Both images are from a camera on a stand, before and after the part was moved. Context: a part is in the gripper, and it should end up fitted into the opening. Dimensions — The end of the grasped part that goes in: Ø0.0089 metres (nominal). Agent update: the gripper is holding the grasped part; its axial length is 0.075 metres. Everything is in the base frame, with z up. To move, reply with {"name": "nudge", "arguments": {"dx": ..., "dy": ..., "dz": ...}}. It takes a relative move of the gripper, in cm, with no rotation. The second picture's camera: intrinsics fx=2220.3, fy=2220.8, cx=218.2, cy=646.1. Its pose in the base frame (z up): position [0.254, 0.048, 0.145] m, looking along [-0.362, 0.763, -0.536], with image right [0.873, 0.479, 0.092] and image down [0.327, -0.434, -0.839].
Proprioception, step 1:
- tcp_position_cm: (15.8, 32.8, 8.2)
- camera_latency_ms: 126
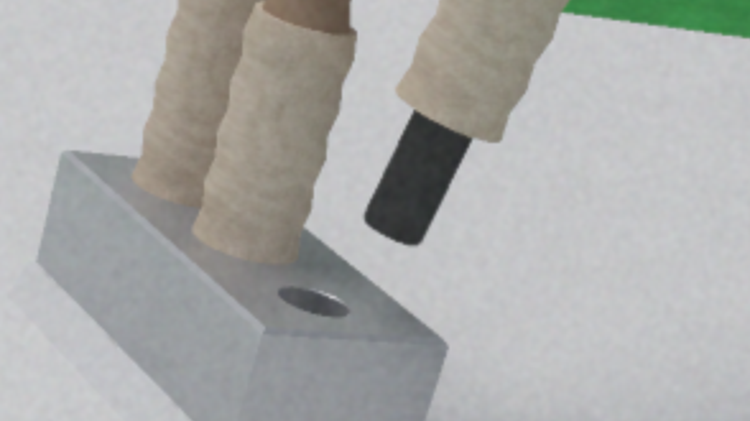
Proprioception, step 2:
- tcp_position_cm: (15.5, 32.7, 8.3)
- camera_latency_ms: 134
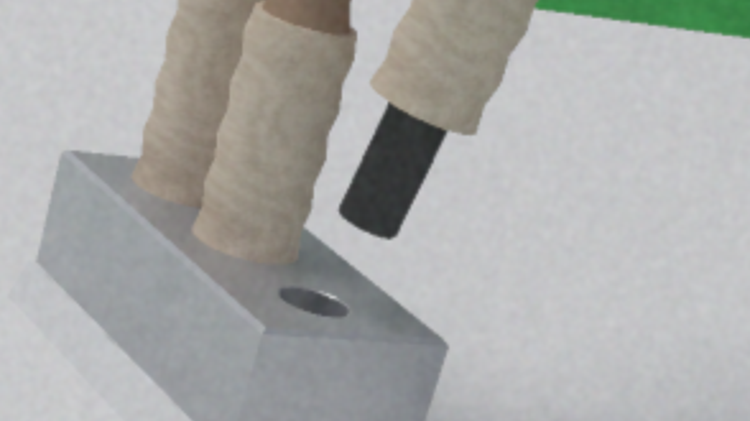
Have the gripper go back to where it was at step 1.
{"name": "nudge", "arguments": {"dx": 0.3, "dy": 0.1, "dz": -0.1}}

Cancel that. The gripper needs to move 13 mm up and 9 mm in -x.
{"name": "nudge", "arguments": {"dx": -0.9, "dy": 0.0, "dz": 1.3}}

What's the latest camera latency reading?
134 ms
